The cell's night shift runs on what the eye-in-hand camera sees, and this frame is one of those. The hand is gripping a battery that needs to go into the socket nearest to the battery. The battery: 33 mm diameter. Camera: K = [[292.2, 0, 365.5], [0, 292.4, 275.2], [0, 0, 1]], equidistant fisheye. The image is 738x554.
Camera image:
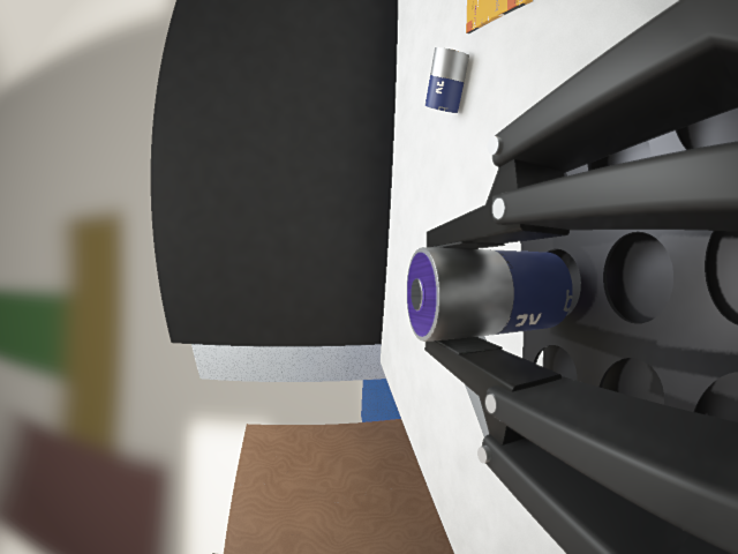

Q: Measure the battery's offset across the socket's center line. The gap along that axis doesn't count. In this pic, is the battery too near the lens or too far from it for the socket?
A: Too near
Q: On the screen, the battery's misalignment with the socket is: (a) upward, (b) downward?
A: (b) downward
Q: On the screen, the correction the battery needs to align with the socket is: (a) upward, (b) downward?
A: (a) upward
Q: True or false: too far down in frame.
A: True
